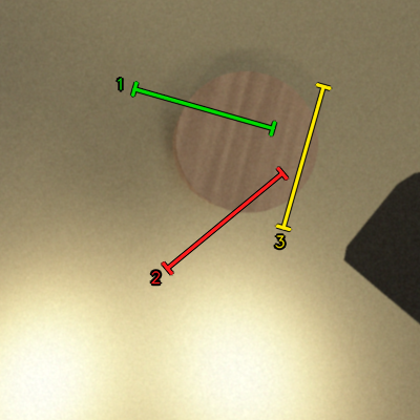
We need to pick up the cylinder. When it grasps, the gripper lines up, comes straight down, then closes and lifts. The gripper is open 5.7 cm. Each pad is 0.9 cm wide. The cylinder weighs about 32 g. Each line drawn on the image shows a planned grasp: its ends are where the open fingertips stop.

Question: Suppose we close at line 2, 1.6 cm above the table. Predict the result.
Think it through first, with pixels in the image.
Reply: Open fingertips: (167, 268) and (282, 173)
Way in: a finger hits the cylinder at (282, 165).
Answer: A finger hits the cylinder on the way in.
